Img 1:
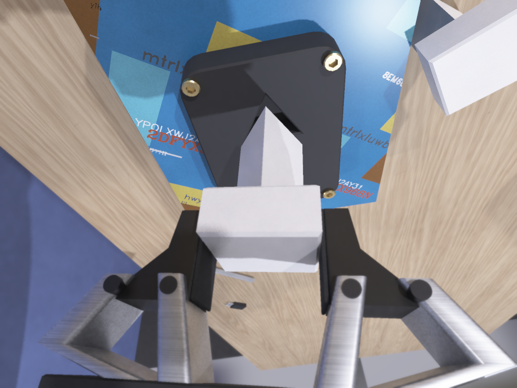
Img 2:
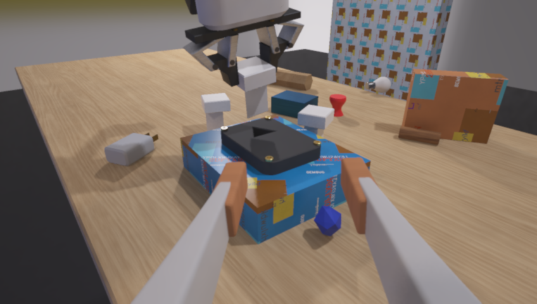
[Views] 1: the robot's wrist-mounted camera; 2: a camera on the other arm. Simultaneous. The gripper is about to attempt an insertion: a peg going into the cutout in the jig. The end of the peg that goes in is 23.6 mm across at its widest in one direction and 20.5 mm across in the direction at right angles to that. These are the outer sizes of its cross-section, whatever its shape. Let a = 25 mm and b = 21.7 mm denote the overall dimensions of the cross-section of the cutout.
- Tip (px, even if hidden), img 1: (269, 132)
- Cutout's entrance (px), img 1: (270, 125)
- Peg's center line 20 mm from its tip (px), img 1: (267, 177)
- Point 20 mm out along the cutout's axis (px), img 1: (275, 157)
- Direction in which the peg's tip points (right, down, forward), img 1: [0.05, -0.86, 0.50]
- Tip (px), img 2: (254, 112)
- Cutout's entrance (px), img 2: (260, 131)
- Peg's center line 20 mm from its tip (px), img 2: (252, 93)
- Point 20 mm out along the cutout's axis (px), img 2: (260, 111)
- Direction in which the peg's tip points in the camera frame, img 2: [0.04, 0.79, 0.62]
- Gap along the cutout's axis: 17 mm
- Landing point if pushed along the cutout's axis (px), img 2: (254, 128)
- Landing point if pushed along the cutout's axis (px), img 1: (265, 105)

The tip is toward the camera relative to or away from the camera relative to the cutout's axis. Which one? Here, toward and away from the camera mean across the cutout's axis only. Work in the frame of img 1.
Toward

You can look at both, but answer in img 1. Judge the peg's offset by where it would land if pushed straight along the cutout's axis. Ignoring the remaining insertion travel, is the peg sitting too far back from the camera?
No.

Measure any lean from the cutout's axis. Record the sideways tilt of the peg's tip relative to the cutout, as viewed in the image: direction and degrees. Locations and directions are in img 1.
Right, 8°

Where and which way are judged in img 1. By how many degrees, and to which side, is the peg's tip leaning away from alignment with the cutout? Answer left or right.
8 degrees, right

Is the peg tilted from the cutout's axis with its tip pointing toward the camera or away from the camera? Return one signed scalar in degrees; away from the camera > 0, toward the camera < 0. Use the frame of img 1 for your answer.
-8

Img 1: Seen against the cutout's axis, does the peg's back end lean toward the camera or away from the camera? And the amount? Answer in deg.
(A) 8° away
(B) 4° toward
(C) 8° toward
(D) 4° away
A
